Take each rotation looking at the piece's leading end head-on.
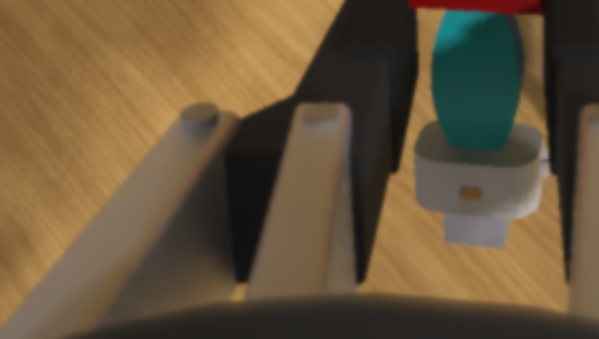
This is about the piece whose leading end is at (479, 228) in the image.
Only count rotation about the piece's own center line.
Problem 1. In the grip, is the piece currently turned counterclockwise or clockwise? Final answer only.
Counterclockwise
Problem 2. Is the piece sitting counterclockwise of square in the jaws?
Yes
